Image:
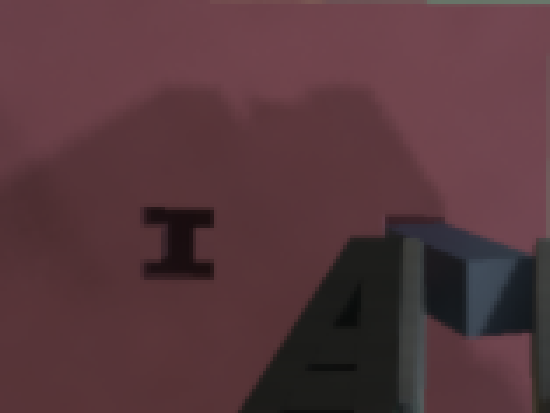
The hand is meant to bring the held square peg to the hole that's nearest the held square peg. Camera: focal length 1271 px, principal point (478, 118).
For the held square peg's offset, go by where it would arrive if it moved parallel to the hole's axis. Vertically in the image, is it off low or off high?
High
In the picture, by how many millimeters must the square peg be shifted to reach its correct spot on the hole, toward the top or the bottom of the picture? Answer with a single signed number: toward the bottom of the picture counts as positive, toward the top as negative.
+1 mm
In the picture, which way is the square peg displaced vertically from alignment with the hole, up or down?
Up
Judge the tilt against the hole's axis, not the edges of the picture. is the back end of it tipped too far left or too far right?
right
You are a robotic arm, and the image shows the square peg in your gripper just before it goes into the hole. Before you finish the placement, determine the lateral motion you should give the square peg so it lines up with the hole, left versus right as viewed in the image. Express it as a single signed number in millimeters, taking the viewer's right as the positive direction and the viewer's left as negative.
-1 mm
